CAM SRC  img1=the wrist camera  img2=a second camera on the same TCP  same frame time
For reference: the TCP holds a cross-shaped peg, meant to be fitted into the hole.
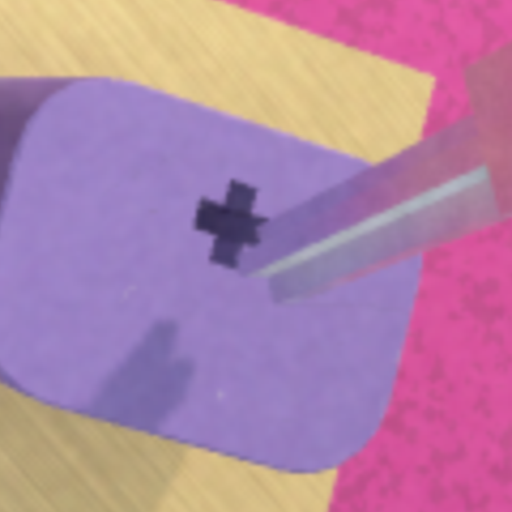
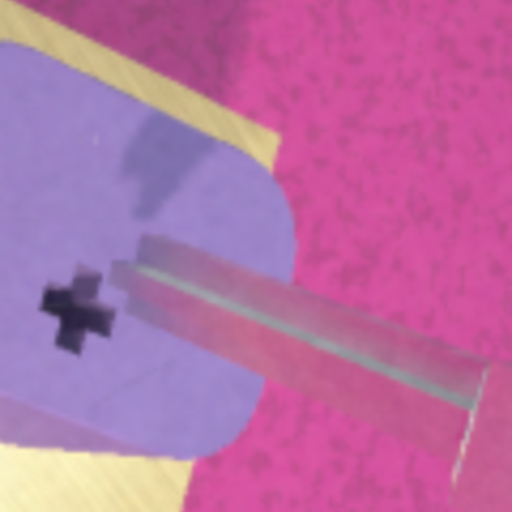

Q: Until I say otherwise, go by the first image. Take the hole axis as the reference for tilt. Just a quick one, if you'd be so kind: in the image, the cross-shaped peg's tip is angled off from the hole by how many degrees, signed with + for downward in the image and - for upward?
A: +17.7°
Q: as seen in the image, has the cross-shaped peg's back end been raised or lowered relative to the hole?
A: it's been raised.
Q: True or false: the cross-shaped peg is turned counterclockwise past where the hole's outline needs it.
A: True
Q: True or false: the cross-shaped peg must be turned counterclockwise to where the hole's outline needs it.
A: False
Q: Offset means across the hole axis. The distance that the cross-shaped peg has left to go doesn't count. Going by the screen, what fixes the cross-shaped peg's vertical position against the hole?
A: Bring it higher
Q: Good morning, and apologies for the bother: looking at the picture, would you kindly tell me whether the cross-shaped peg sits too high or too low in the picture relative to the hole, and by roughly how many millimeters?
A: Too low, by 3.1 mm
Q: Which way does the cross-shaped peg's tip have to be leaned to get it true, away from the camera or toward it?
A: Toward
